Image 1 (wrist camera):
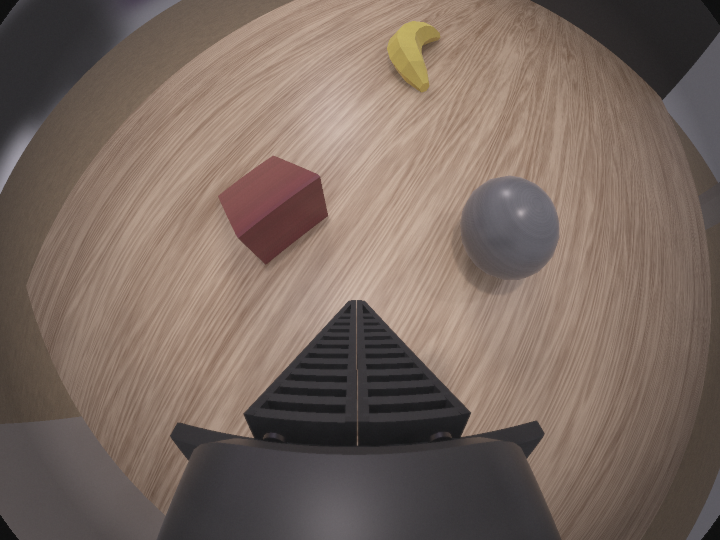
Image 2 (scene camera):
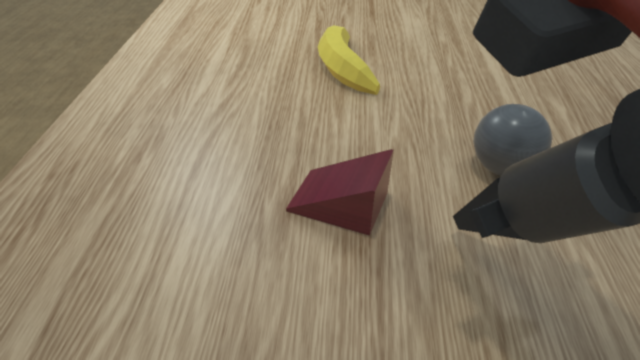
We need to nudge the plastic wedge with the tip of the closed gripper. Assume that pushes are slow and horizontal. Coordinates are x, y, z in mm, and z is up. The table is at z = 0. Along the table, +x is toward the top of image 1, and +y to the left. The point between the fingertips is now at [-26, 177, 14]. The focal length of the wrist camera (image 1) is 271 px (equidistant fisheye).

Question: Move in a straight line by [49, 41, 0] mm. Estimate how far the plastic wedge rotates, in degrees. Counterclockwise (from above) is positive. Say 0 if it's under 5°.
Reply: 0
